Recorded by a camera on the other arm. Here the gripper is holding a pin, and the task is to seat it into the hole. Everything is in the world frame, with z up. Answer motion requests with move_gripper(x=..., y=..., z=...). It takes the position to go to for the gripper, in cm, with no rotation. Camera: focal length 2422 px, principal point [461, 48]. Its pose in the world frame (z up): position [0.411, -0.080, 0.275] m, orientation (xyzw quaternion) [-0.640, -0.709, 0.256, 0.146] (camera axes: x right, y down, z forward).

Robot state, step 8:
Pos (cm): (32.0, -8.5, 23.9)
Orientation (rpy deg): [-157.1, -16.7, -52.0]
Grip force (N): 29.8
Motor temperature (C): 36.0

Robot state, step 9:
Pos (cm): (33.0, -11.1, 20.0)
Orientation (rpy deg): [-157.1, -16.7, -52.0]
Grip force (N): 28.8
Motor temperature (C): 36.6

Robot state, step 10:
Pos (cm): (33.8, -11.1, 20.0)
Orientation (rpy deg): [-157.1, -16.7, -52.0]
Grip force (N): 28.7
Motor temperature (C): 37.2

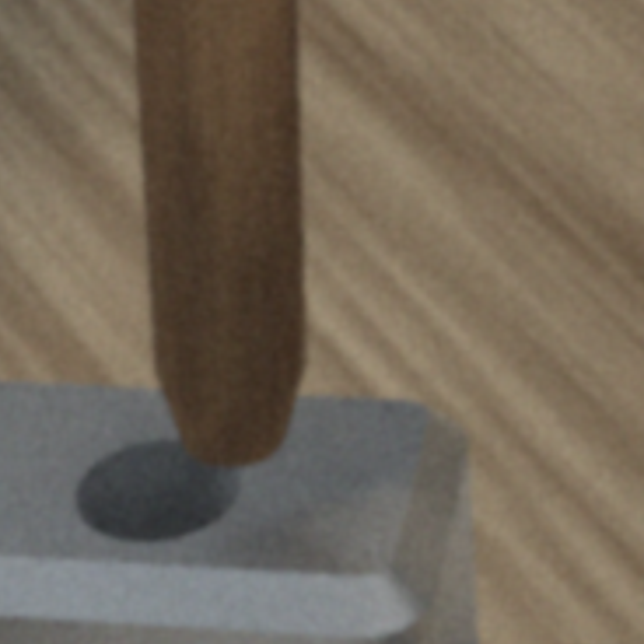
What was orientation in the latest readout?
[-157.1, -16.7, -52.0]
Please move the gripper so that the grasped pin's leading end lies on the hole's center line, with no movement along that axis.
move_gripper(x=33.7, y=-11.6, z=19.9)
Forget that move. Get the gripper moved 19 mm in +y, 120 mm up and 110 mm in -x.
move_gripper(x=22.8, y=-9.2, z=32.0)
